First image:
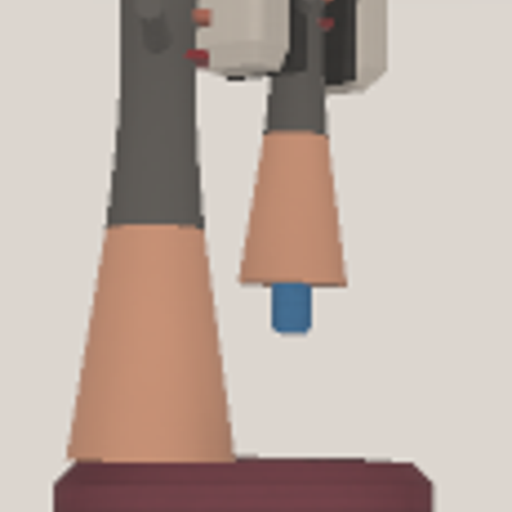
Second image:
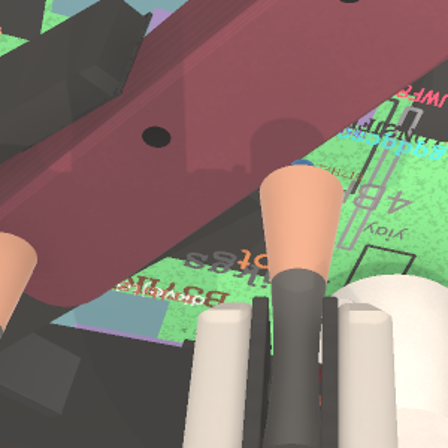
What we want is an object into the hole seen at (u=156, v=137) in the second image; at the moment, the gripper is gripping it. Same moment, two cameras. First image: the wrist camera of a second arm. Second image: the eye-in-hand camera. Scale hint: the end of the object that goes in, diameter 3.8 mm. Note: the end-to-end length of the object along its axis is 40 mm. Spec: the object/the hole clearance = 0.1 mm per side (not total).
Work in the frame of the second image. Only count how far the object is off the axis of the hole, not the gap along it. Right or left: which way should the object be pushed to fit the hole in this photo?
It should be pushed to the left.

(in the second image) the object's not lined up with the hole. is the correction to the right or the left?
to the left

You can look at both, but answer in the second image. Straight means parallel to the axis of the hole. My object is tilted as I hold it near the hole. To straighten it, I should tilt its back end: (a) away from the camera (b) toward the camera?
b

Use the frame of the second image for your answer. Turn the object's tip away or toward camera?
away

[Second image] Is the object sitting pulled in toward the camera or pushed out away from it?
Pulled in toward the camera, 7.7 mm.
